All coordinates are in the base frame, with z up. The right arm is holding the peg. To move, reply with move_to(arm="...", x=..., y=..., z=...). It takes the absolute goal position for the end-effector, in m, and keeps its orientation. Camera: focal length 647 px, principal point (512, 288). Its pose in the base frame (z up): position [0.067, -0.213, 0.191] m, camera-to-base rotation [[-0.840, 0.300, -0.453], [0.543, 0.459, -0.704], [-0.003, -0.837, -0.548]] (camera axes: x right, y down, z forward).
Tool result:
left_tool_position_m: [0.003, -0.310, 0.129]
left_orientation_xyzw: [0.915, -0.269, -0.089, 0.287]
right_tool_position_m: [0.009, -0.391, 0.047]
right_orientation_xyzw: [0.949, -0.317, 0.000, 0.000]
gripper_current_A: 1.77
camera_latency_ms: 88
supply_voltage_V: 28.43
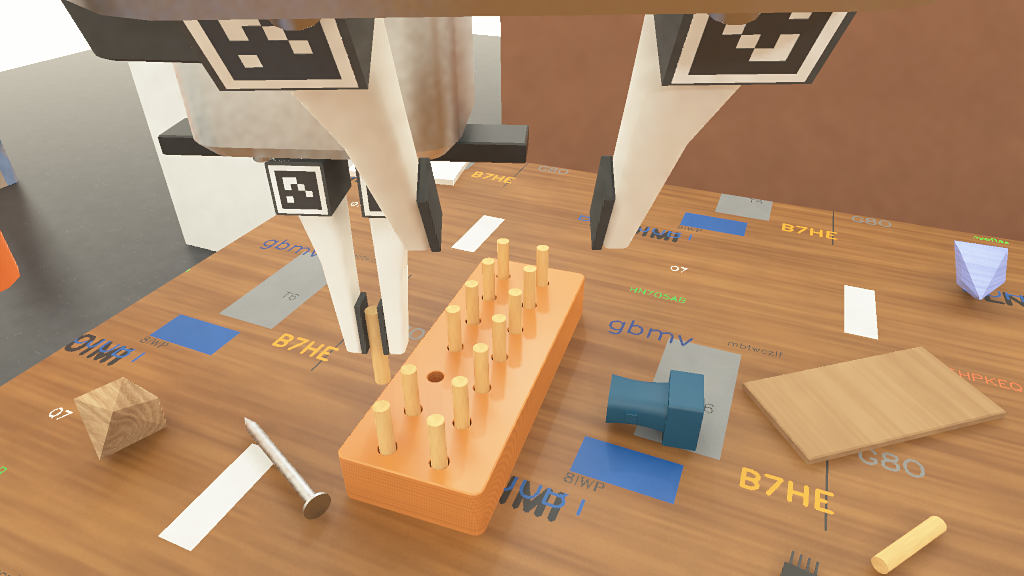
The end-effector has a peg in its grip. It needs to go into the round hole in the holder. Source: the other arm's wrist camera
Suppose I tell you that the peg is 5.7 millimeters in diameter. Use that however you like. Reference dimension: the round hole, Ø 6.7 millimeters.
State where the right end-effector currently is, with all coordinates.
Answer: [0.009, -0.391, 0.047]

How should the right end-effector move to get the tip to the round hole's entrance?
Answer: move_to(arm="right", x=-0.013, y=-0.394, z=0.036)
